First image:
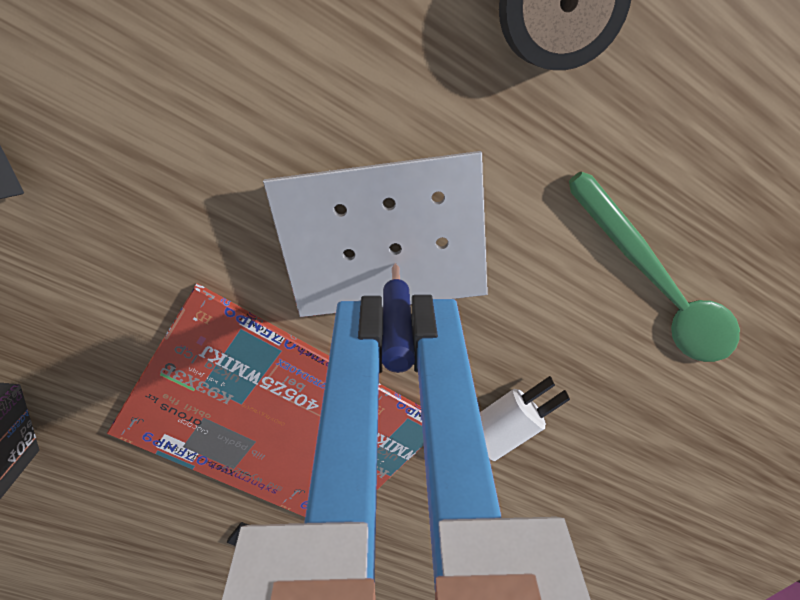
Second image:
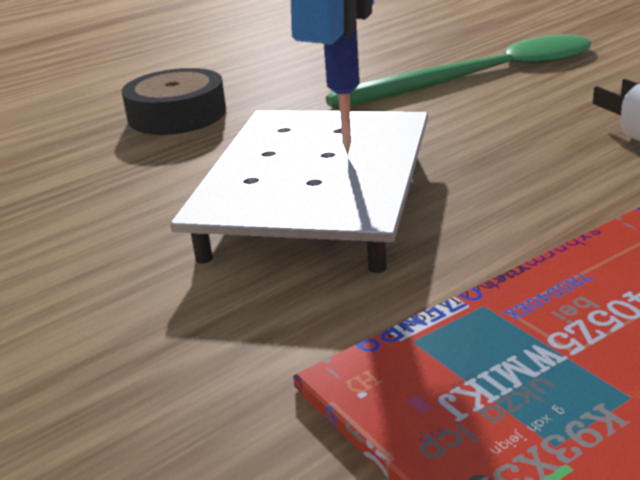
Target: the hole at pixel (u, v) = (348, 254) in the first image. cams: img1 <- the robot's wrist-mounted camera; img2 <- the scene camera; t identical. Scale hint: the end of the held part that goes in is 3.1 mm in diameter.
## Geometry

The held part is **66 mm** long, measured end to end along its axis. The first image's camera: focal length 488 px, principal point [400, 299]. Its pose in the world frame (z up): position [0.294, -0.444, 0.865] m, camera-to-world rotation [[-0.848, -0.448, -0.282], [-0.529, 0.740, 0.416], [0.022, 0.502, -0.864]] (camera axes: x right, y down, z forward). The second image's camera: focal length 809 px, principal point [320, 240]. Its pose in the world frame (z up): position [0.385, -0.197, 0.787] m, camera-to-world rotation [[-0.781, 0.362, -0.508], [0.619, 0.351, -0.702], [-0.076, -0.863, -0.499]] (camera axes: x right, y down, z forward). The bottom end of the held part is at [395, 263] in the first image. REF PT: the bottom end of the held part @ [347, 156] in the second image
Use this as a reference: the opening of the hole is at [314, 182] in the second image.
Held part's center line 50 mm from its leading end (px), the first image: [397, 332]
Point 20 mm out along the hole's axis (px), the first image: [345, 278]
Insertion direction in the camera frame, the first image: [-0.02, -0.50, 0.86]
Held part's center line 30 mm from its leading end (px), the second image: [341, 58]
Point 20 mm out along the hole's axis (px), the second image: [308, 116]
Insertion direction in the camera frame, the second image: [0.08, 0.86, 0.50]
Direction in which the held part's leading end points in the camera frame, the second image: [0.08, 0.86, 0.50]
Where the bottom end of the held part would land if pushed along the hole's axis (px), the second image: [347, 156]
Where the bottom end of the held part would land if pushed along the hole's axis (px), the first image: [395, 263]
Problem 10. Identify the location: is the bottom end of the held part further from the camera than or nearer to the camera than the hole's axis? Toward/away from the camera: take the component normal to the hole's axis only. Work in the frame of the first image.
Further
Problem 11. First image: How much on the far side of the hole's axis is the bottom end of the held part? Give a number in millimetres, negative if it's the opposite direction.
2.4
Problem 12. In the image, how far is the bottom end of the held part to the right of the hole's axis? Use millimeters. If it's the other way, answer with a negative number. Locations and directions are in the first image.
18.8
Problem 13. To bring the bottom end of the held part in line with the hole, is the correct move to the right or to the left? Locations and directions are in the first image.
Left
